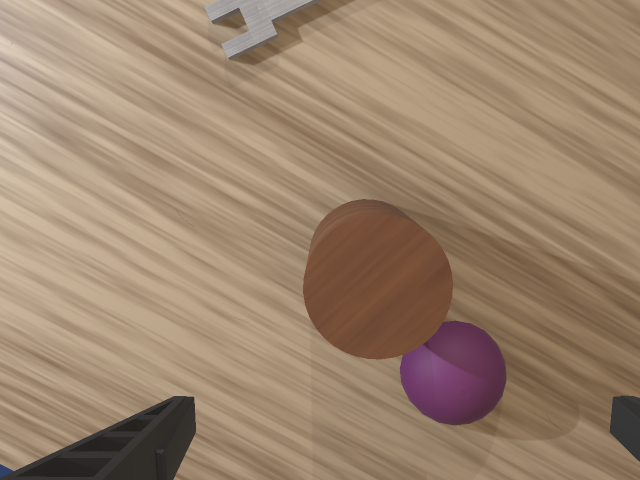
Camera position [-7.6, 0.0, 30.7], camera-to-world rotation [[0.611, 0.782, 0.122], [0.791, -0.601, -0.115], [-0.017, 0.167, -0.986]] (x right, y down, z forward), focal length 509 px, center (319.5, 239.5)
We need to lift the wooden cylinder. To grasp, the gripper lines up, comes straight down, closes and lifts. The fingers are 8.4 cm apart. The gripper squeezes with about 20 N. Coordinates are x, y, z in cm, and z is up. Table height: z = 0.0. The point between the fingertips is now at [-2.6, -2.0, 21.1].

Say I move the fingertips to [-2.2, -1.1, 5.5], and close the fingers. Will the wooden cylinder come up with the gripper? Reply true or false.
true
